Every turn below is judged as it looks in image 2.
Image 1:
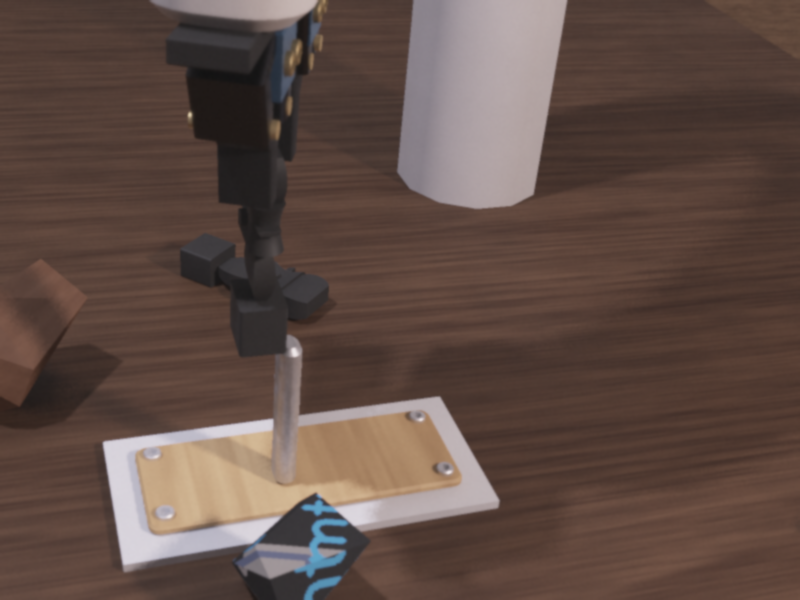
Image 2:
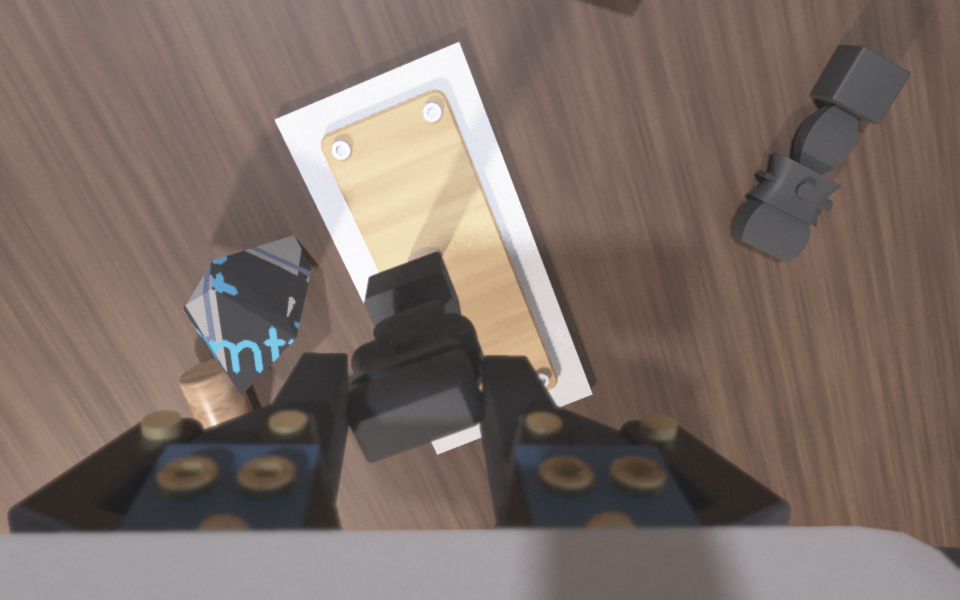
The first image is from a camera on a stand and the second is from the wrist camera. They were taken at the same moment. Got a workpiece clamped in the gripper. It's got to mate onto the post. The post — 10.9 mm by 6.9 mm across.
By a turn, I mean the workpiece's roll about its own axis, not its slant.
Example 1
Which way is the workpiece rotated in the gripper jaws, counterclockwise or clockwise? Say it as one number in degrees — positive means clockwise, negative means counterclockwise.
-23
